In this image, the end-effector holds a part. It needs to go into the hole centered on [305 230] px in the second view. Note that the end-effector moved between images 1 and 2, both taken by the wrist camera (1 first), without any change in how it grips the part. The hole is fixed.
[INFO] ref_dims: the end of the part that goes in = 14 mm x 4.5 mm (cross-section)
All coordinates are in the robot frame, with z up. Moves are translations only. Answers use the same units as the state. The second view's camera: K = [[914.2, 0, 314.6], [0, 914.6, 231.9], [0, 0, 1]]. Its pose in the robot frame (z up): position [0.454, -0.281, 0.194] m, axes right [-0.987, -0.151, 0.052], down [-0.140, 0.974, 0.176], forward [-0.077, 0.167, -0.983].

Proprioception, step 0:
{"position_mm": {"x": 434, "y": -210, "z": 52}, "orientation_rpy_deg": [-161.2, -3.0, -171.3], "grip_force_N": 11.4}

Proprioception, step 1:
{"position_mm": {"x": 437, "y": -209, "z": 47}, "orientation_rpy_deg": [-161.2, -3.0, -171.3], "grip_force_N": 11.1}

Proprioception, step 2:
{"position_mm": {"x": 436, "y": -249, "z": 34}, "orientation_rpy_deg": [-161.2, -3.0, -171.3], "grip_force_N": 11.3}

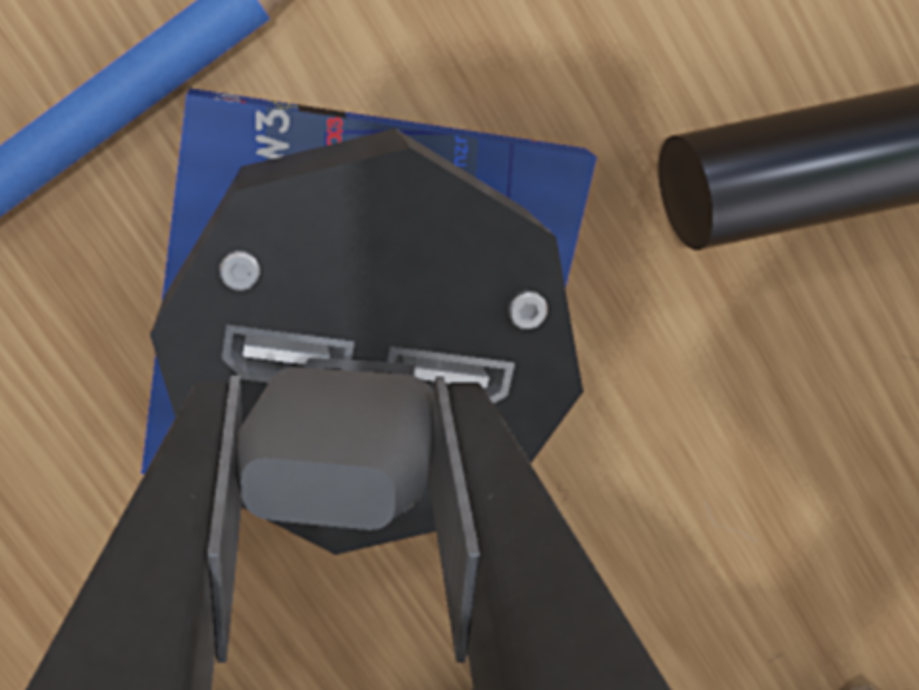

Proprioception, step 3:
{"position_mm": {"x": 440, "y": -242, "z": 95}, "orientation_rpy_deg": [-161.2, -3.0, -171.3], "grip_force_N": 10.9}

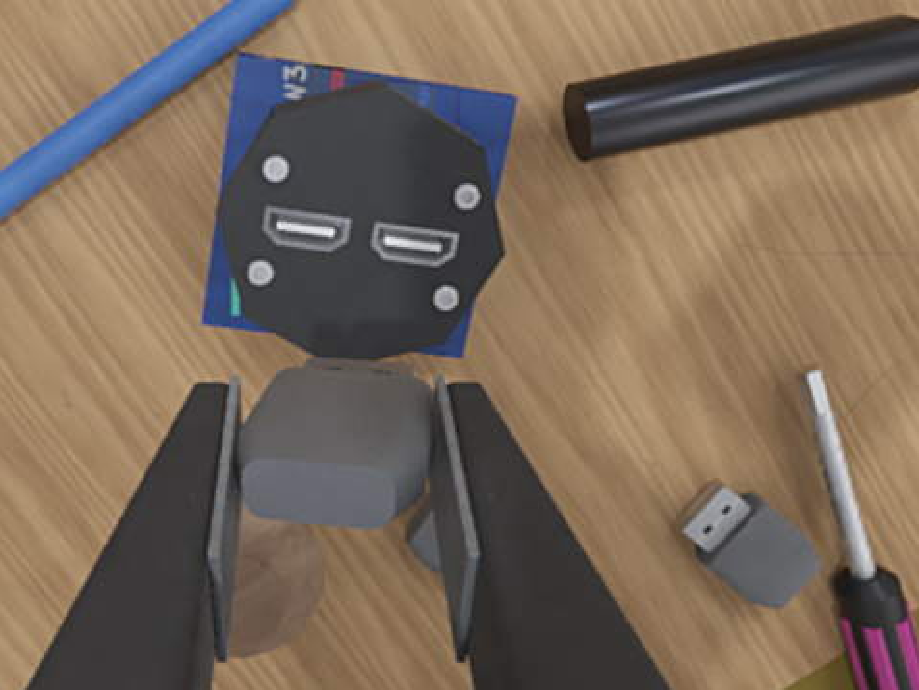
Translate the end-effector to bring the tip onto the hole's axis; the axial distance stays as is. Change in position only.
{"x": 6, "y": -2, "z": 0}
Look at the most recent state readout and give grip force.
10.9 N
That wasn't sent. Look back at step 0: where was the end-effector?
{"x": 434, "y": -210, "z": 52}
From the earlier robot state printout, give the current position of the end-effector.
{"x": 440, "y": -242, "z": 95}
